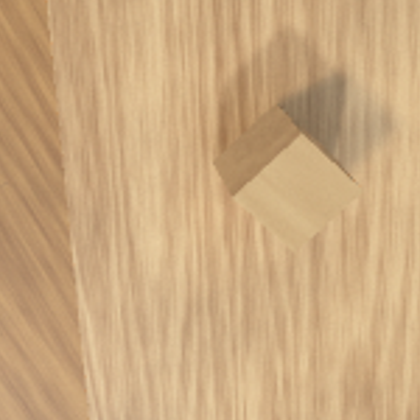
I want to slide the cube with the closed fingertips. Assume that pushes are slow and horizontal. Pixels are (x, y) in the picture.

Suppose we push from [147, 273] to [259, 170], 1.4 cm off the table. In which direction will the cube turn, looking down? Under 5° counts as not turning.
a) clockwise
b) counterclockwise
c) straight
a
